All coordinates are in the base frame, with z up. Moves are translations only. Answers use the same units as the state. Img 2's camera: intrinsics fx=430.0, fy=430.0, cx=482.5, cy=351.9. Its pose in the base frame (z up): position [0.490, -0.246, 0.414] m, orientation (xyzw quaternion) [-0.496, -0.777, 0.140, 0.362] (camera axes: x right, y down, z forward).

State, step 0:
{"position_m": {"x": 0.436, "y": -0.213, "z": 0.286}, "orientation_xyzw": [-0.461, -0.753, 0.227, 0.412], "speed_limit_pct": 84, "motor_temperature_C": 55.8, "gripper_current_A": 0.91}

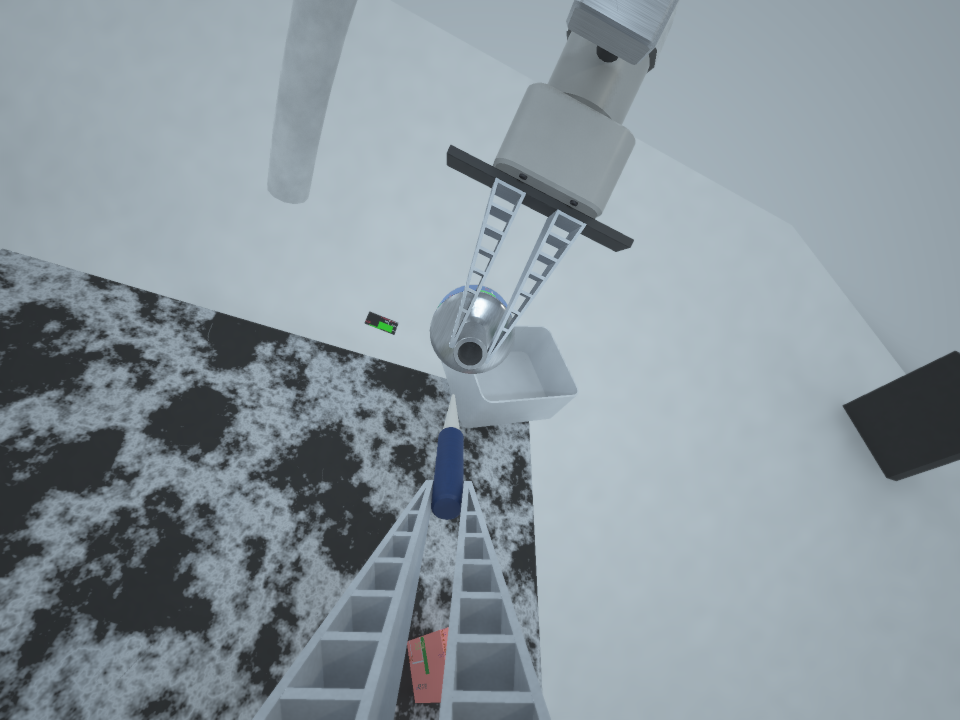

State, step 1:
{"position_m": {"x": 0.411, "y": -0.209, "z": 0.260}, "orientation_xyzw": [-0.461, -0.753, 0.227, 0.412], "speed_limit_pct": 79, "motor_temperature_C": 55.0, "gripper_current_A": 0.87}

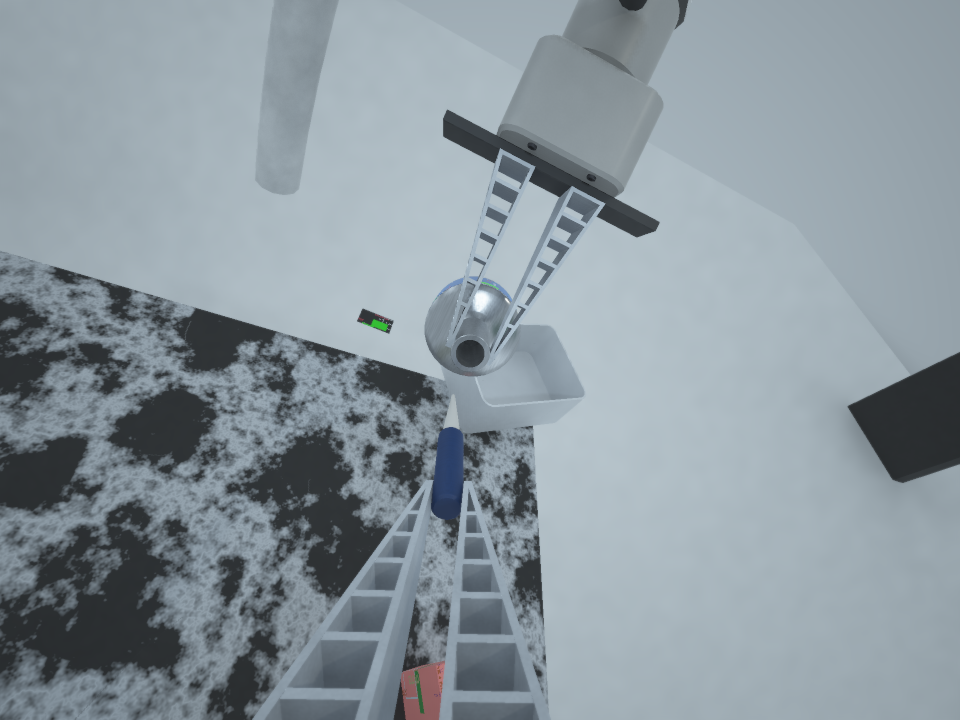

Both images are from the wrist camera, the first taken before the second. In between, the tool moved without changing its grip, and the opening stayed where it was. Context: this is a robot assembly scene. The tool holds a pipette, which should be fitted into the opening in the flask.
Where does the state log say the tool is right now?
{"x": 0.411, "y": -0.209, "z": 0.260}
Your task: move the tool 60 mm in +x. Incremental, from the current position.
{"x": 0.060, "y": 0.000, "z": 0.000}
